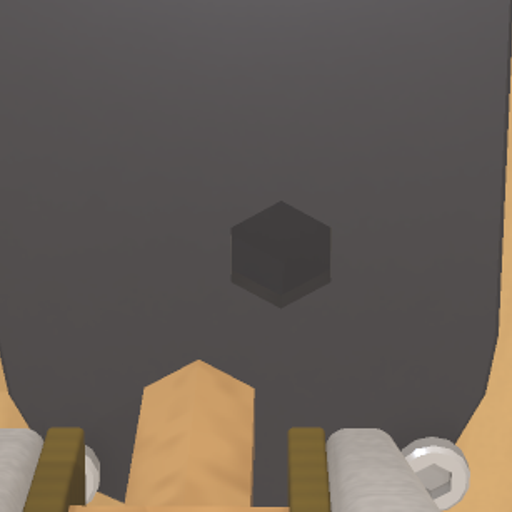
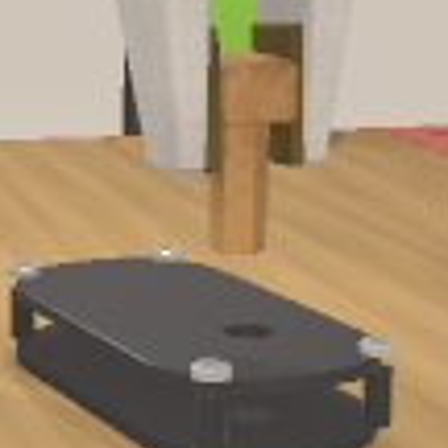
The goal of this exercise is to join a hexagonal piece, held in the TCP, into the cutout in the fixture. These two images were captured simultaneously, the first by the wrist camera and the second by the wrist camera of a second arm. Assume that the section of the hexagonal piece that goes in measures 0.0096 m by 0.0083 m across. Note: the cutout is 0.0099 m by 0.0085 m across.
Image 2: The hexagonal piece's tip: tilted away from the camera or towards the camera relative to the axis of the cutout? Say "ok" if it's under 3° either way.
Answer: ok

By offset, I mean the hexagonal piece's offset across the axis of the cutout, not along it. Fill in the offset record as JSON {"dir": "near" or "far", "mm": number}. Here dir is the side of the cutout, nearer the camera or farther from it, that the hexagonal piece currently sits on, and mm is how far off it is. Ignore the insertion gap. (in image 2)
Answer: {"dir": "near", "mm": 8.6}

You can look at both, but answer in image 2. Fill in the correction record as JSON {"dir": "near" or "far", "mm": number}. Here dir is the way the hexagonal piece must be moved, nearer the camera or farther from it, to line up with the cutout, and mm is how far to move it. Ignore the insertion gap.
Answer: {"dir": "far", "mm": 8.6}

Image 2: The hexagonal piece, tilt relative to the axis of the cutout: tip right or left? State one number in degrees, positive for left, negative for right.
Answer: -0.1

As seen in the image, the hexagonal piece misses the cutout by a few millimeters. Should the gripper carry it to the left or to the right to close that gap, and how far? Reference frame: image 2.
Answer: To the right, 2.2 mm
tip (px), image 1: (199, 416)
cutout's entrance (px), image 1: (281, 255)
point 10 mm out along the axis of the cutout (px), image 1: (282, 304)
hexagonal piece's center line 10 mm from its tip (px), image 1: (192, 486)
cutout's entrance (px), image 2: (248, 331)
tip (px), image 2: (237, 248)
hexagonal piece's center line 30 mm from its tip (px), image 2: (241, 74)
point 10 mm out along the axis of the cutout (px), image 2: (249, 276)
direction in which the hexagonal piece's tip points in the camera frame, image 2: [-0.01, 0.98, 0.20]
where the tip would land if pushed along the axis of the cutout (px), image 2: (234, 344)
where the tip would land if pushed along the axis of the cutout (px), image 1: (207, 322)

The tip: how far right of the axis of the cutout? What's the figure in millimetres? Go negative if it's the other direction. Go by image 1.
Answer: -6.1

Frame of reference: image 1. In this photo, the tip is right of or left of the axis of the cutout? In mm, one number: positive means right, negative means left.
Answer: -6.1

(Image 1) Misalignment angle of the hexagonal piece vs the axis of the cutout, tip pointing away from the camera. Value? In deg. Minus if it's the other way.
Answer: -0.8
